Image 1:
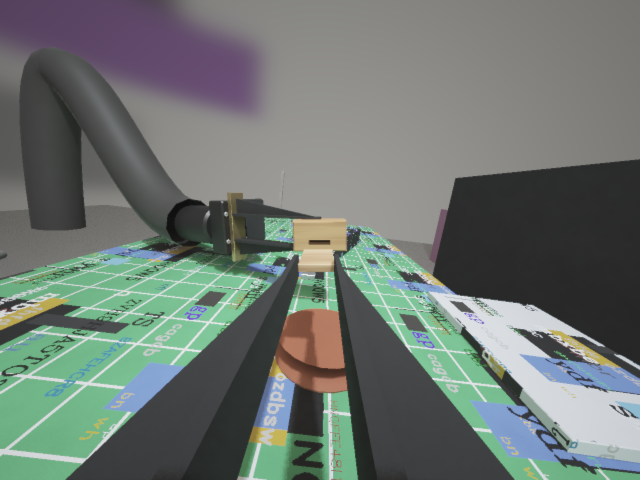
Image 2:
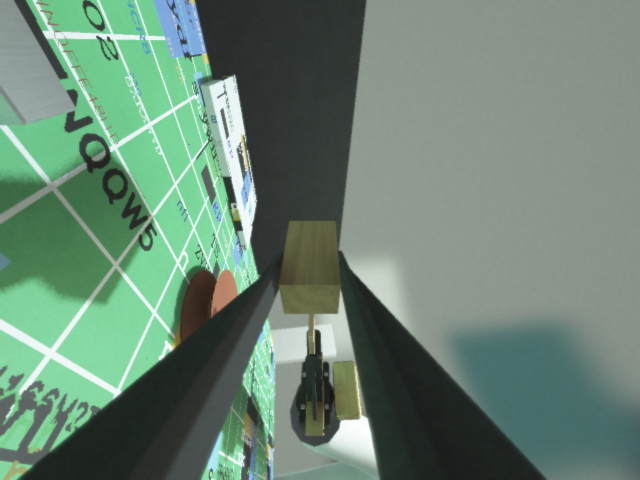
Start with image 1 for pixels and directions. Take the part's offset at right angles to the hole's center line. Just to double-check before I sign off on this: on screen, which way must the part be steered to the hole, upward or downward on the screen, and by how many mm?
Downward, 3.8 mm
